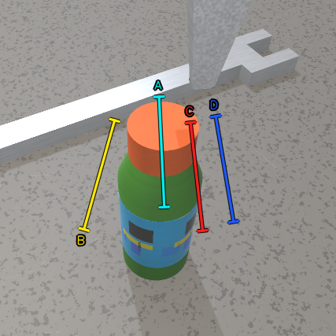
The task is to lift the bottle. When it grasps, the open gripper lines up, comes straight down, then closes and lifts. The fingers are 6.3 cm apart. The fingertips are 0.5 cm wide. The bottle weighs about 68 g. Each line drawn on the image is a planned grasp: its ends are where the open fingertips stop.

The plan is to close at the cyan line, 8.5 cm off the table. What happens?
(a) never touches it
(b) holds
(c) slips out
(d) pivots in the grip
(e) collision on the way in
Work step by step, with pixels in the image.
Open fingertips: [159, 96] and [164, 207]
Way in: clear.
The fingers overlap it by 1.0 cm from their tips.
Width at the pads: 2.7 cm
Once gripped, the pads press on it head-on.
Weight: about 68 g
Center of mass: [158, 206], 0.0 cm horizontally from the middle of where it's gripped
The pads can hold that.
Answer: b
